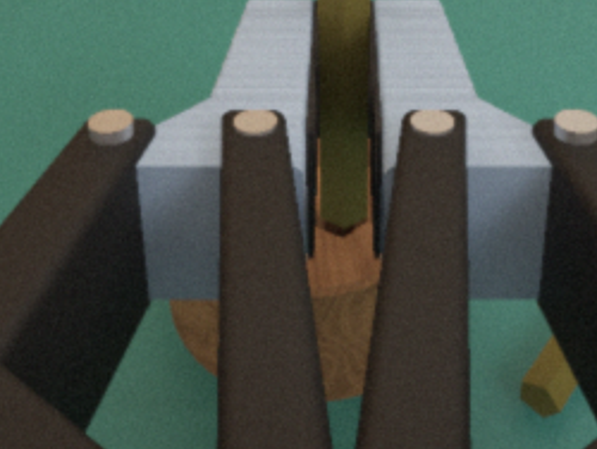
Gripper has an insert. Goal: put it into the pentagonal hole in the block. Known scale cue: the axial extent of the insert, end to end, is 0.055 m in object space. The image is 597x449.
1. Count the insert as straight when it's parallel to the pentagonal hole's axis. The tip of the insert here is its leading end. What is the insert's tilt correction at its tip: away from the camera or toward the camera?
The tip needs 7° away from the camera.
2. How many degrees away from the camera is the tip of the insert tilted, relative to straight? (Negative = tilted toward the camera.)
-7°
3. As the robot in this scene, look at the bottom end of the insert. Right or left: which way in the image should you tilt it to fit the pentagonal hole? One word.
right
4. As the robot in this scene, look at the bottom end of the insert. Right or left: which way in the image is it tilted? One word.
left
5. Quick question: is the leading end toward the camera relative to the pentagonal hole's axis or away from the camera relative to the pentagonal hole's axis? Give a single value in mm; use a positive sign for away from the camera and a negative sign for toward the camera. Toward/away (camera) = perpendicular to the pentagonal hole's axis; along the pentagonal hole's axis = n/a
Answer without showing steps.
-6
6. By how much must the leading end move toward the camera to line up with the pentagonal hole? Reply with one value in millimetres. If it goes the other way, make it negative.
-6
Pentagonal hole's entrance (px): [339, 216]
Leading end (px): [343, 212]
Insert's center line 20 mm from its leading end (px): [343, 97]
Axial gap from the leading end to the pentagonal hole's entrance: 7 mm
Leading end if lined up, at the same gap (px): [338, 184]
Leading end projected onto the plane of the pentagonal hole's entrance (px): [345, 245]
